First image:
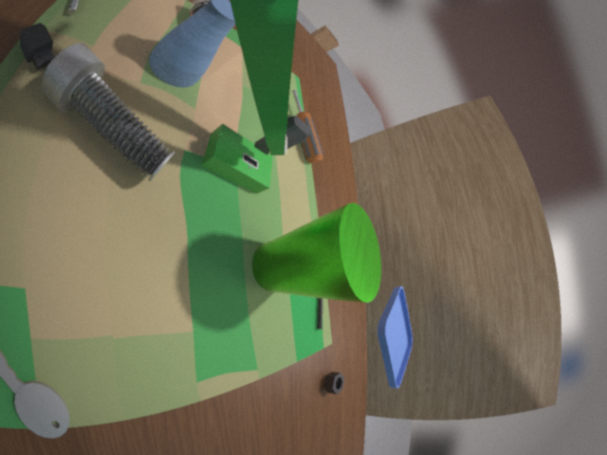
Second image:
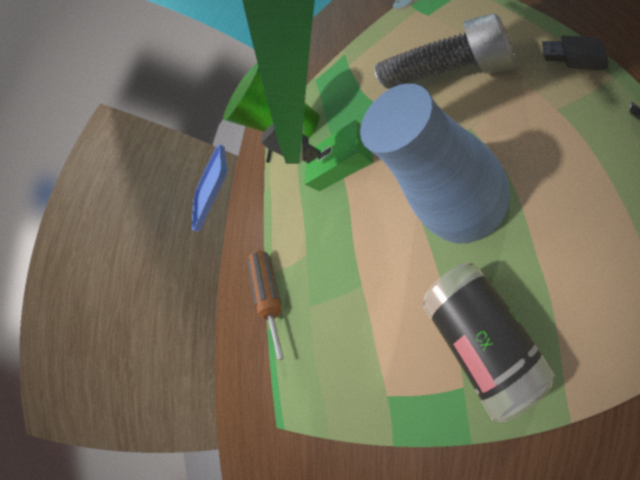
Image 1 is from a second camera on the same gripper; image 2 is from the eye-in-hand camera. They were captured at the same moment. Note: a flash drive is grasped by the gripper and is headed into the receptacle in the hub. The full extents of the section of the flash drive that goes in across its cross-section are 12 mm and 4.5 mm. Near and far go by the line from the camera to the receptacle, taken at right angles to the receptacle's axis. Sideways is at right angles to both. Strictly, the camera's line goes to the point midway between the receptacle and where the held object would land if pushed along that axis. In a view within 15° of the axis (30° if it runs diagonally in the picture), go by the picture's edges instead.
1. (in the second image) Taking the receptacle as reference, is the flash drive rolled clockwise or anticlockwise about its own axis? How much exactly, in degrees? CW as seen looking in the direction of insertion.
Anticlockwise, 1°
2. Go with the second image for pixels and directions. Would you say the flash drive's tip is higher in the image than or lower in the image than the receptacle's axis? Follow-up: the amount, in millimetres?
Lower, 5.5 mm
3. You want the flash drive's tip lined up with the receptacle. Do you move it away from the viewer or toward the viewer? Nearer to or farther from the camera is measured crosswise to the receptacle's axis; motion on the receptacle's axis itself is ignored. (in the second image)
Away
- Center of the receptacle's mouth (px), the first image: (250, 161)
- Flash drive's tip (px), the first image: (260, 148)
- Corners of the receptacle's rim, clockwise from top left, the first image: (244, 153), (257, 162), (256, 168), (243, 159)
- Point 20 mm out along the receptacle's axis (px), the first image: (271, 149)
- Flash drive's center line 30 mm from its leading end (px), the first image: (294, 129)
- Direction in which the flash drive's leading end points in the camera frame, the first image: [-0.79, 0.21, 0.57]
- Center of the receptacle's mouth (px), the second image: (324, 153)
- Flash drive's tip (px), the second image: (314, 157)
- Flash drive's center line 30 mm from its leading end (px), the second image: (276, 136)
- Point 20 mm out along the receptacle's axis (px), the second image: (301, 140)
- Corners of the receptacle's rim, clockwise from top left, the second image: (318, 154), (331, 146), (331, 152), (318, 160)
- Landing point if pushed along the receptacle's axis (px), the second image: (323, 162)
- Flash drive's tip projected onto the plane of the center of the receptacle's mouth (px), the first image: (252, 153)
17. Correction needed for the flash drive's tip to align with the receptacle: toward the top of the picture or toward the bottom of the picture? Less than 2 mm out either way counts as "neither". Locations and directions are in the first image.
Down
